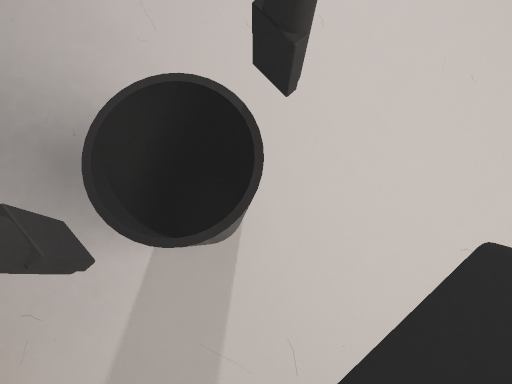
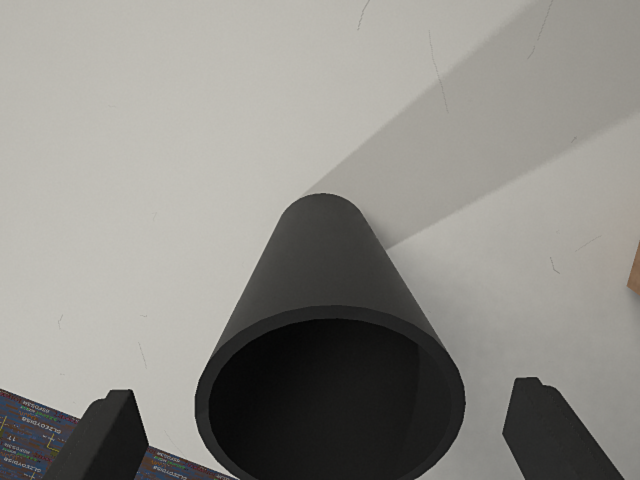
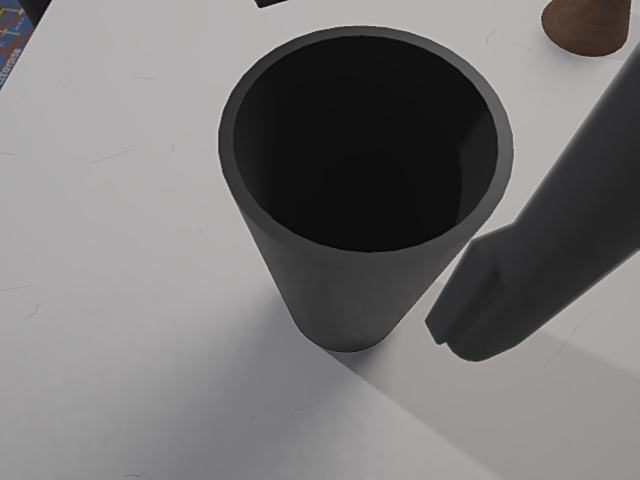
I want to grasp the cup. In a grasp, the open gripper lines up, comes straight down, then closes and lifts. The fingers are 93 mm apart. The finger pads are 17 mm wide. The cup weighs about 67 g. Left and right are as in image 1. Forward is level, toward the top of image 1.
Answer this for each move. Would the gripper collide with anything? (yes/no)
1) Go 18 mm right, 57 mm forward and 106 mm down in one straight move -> yes
